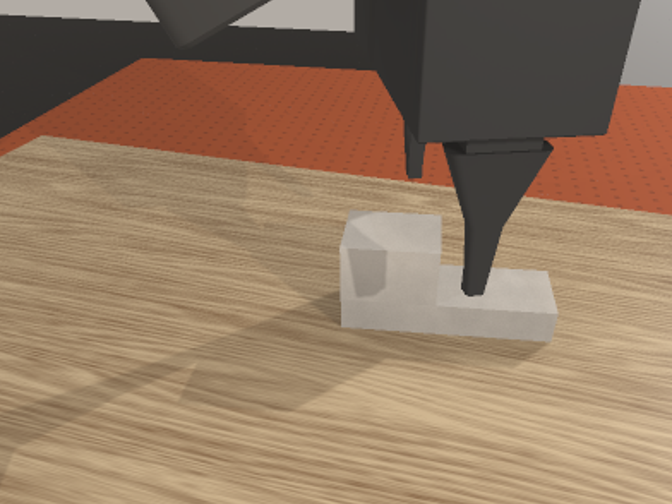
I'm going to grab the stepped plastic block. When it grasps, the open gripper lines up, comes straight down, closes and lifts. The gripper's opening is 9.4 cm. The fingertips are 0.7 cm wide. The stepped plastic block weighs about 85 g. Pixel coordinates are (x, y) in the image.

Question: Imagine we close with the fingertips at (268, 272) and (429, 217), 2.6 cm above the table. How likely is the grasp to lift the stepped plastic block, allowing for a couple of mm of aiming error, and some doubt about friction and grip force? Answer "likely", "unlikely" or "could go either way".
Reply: unlikely
